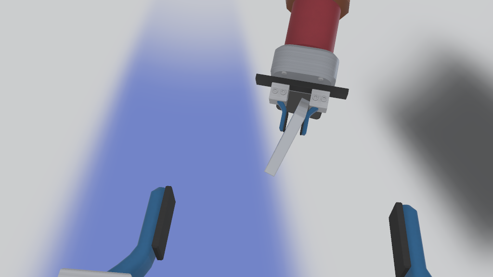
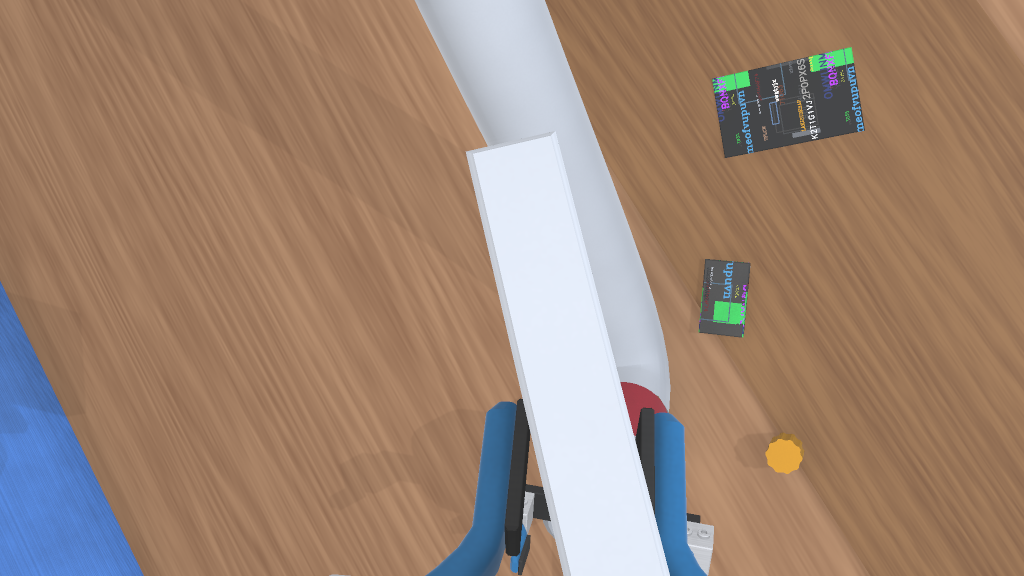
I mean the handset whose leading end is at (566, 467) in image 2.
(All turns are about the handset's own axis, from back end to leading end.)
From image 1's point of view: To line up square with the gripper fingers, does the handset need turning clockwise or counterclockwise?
counterclockwise
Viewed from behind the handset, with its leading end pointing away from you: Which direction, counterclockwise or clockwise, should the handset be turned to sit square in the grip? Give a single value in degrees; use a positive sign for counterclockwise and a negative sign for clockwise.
-17
